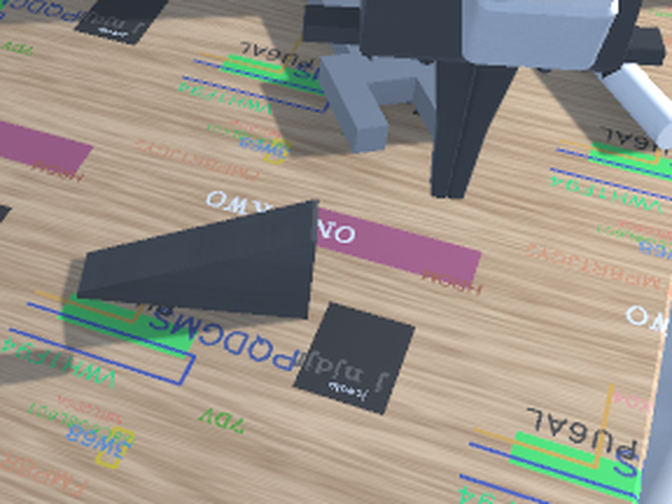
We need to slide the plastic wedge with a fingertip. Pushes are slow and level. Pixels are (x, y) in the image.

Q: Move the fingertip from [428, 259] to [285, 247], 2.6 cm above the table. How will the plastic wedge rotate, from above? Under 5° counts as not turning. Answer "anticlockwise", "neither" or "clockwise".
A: neither

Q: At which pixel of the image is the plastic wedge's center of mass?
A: [228, 265]
